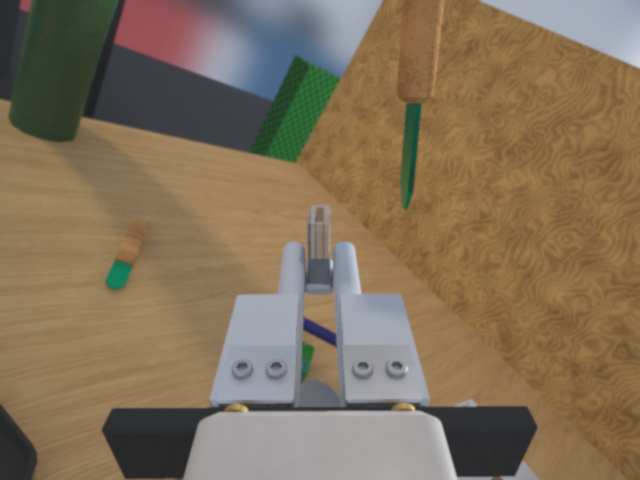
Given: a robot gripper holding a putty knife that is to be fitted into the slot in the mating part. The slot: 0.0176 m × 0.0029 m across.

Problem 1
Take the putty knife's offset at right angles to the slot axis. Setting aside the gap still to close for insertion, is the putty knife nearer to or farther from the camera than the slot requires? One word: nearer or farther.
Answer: farther
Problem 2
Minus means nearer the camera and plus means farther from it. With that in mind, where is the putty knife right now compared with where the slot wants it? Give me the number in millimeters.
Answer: +4 mm
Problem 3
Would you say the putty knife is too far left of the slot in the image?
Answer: No
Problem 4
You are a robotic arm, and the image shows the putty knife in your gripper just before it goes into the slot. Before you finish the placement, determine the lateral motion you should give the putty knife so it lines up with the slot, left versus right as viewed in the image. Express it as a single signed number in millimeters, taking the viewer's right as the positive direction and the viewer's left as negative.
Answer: -31 mm
